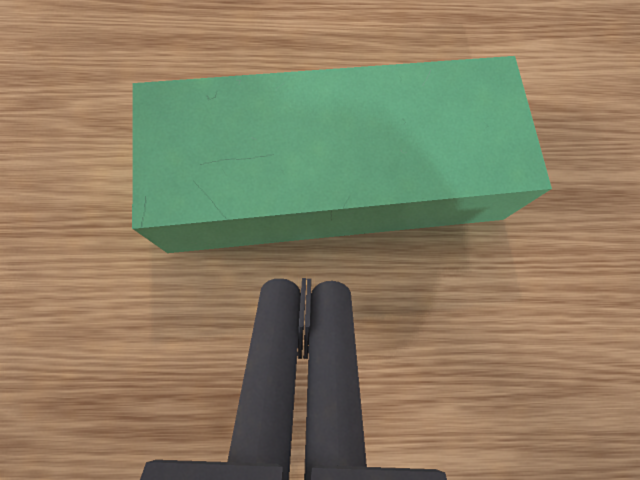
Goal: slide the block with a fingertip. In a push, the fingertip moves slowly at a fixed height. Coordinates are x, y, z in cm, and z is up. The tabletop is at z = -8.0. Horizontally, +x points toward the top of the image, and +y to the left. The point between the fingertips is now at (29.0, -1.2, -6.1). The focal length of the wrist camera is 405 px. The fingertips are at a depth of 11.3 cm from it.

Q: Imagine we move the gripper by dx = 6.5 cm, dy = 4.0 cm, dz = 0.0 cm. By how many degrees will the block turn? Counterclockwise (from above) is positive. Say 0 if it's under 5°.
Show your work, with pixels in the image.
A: The push goes from (305, 294) to (180, 88).
In the image, it goes mostly up.
The center of mass is at (335, 157). Projected to the push's height, it's at (336, 151).
The push's line passes left of the center of mass.
Pushing up, left of the center of mass, turns it clockwise.
Answer: -39

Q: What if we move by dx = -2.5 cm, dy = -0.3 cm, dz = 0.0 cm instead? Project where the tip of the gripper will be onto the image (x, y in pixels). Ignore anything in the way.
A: (316, 387)

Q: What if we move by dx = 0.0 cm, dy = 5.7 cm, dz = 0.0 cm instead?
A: (96, 293)
